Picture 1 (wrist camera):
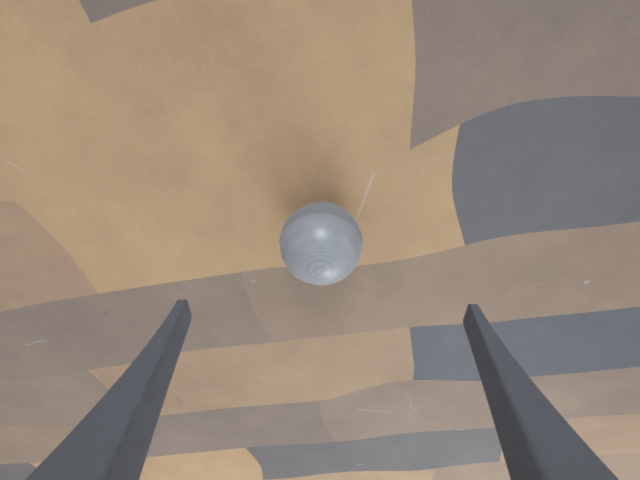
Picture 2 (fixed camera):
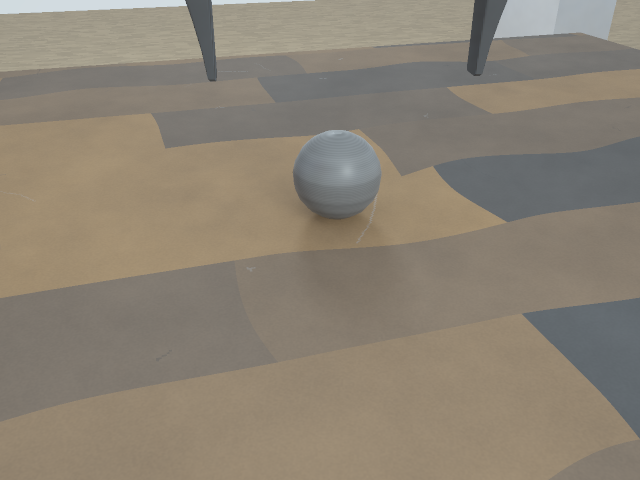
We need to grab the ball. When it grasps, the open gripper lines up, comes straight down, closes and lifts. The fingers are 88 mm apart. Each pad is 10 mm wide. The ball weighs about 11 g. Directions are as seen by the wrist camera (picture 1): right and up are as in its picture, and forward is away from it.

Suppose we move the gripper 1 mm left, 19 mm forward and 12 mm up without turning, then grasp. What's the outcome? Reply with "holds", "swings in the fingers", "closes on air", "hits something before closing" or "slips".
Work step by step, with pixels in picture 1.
Open fingertips: (203, 267) and (443, 271)
Their height above the table: 30 mm
Way in: clear.
The fingers overlap it by 2 mm from their tips.
They meet a corner or a slope.
That's too steep for friction to hold.
Answer: slips
